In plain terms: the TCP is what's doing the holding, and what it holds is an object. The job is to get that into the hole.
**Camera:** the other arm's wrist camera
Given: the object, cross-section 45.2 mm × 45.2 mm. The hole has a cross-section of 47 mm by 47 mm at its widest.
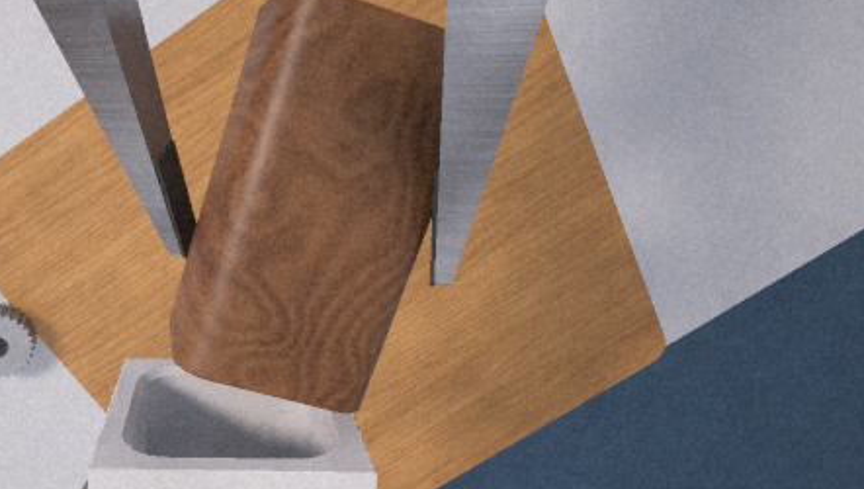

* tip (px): (257, 360)
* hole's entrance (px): (229, 405)
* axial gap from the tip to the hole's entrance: 12.5 mm
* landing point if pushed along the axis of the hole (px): (256, 405)
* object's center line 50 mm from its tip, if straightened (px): (262, 156)

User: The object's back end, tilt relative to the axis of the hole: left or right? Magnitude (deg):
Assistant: right, 16°

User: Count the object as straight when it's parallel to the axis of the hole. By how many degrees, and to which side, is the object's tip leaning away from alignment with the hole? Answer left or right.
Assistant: 16 degrees, left

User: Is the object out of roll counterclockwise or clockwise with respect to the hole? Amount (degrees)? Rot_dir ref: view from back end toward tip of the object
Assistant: counterclockwise, 5°

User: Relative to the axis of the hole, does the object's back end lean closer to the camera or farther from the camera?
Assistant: farther

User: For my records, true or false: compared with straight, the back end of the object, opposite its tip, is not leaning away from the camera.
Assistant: False

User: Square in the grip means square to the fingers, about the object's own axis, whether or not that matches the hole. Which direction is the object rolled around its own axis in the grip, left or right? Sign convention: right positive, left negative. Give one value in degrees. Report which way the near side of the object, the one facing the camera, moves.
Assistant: 30

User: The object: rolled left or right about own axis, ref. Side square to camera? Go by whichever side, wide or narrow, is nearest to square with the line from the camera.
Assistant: right
